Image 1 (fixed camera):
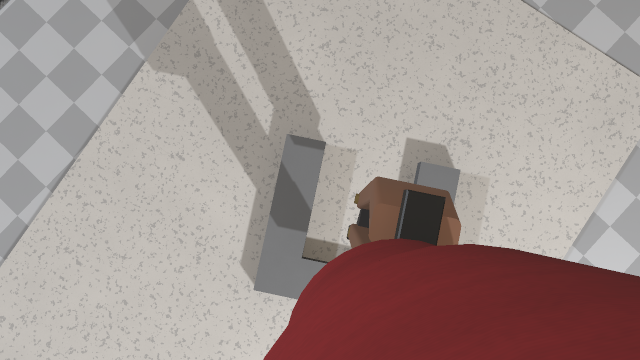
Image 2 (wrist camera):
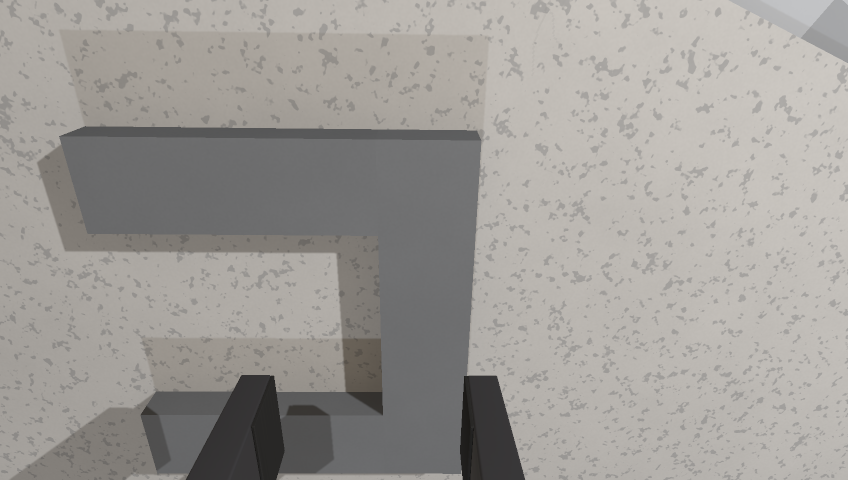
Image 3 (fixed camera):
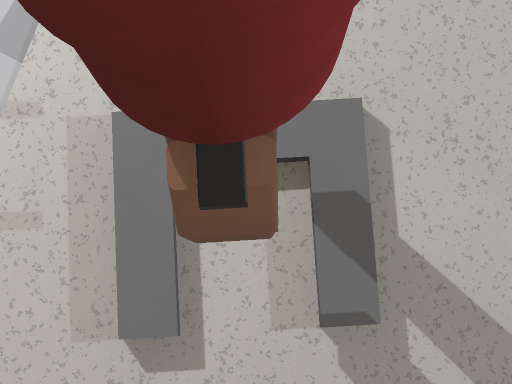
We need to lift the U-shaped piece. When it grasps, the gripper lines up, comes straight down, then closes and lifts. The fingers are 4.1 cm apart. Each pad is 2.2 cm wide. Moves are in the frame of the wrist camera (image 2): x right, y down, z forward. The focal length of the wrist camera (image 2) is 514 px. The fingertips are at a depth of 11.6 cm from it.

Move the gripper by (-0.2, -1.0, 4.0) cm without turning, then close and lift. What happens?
A finger hits the U-shaped piece on the way in.

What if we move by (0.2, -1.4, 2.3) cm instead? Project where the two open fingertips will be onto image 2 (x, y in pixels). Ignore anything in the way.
(311, 332) and (462, 332)

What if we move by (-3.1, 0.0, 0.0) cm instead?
(142, 414) and (325, 414)
